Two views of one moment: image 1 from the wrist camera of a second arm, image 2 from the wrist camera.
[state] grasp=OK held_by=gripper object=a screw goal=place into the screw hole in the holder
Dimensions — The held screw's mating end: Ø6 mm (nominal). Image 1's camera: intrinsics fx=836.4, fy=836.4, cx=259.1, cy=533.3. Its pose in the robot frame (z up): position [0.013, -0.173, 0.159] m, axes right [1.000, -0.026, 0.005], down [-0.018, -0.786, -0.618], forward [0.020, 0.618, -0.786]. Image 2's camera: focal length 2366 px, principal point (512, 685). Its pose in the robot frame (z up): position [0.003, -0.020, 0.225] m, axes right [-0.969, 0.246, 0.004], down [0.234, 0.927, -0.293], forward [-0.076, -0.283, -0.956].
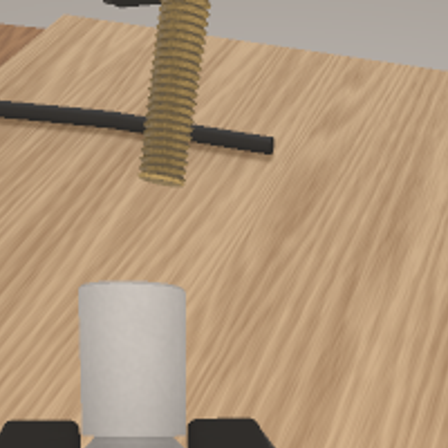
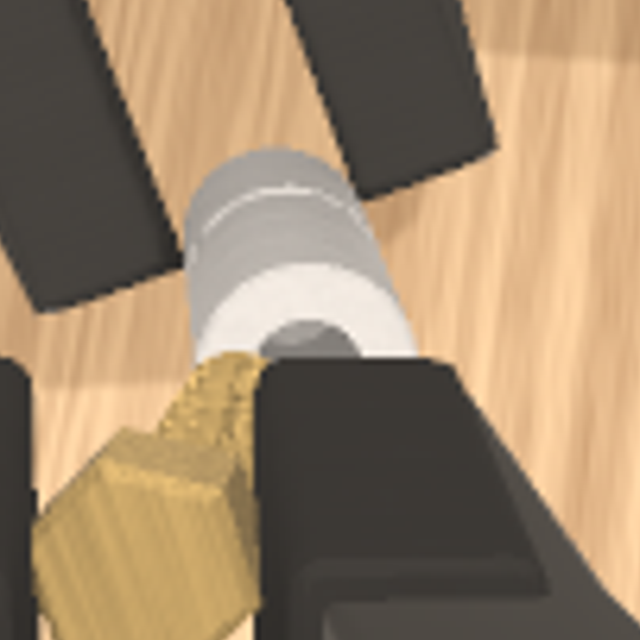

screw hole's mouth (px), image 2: (308, 373)
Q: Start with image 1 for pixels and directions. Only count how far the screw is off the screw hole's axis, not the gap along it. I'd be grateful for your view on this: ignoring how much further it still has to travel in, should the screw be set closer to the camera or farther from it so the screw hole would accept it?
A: farther
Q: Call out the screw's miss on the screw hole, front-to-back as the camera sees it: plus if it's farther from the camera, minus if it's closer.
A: -4 mm
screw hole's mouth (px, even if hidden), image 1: (132, 287)
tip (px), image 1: (161, 182)
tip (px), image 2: (238, 401)
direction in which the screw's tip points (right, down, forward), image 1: [-0.17, 0.95, 0.25]
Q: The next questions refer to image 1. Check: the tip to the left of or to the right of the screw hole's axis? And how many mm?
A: 4 mm right
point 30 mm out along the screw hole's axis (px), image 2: (352, 555)
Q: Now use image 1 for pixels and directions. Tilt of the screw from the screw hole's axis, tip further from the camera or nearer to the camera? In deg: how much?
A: 7° further
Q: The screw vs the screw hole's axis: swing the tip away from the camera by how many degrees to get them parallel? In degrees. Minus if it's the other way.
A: -7
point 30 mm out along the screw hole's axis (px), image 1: (128, 33)
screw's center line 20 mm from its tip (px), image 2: (179, 504)
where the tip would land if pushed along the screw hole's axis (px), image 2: (229, 339)
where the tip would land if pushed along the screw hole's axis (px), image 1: (162, 284)
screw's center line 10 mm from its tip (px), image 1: (173, 93)
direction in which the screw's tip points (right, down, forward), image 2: [0.03, -0.36, 0.93]
